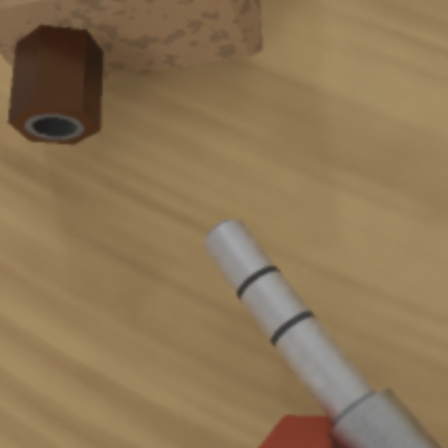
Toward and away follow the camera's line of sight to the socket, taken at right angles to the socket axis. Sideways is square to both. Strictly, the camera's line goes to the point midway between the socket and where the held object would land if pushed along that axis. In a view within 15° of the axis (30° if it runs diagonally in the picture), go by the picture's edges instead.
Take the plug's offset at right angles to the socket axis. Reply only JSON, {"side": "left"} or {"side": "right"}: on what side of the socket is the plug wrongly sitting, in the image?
{"side": "right"}

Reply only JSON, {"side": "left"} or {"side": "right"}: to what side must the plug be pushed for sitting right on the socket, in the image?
{"side": "left"}

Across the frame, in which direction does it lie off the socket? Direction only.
right

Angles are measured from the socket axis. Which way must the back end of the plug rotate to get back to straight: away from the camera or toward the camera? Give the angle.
Away from the camera, 19°

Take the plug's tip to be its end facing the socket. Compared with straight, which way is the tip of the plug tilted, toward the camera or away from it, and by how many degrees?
Away from the camera, 19°

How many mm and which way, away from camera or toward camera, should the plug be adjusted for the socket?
10 mm away from the camera.

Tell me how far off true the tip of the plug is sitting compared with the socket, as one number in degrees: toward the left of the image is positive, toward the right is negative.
26°
